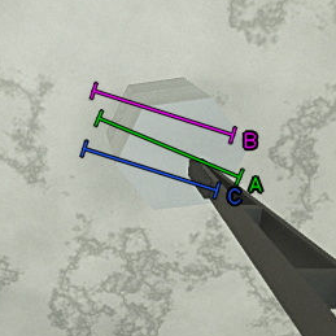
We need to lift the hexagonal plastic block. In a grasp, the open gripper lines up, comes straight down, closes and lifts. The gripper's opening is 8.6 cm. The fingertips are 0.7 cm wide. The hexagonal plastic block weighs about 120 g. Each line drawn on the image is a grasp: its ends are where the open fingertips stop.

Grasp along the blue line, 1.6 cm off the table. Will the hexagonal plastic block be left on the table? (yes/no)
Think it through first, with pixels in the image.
Open fingertips: (84, 148) and (216, 190)
Way in: clear.
The fingers overlap it by 2.8 cm from their tips.
They meet a corner or a slope.
That's too steep for friction to hold.
Answer: yes
